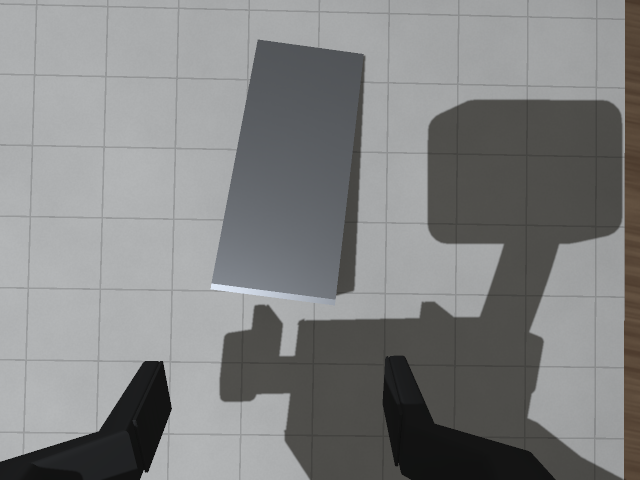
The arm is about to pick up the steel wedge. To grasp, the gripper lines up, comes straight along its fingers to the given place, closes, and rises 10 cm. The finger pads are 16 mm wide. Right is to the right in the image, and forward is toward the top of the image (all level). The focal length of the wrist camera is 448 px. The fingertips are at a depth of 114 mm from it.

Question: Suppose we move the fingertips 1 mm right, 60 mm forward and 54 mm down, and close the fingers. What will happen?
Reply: It's held firmly, and lifts cleanly.

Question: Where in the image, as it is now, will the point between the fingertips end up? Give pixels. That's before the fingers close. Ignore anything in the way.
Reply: [290, 180]

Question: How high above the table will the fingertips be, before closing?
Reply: 10 mm
